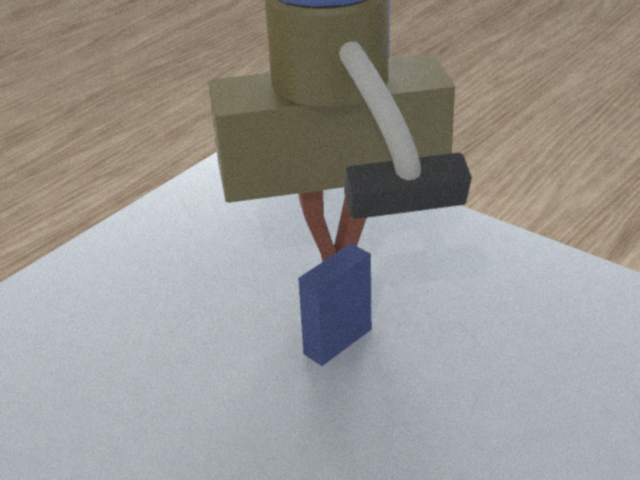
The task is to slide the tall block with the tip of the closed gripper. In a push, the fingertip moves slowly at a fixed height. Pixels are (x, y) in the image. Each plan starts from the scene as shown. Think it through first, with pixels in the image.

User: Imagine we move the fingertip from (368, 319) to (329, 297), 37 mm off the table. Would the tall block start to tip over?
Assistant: Center of mass: (336, 304)
The push is 37 mm up, and the edge of the base is 9 mm past the center of mass.
Tipping takes table friction over about 0.2, and most tables have more.
Answer: Yes.

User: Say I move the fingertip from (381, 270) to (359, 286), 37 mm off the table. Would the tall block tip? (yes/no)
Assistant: Center of mass: (336, 304)
The push is 37 mm up, and the edge of the base is 25 mm past the center of mass.
Tipping takes table friction over about 0.7, and most tables have less.
Answer: no
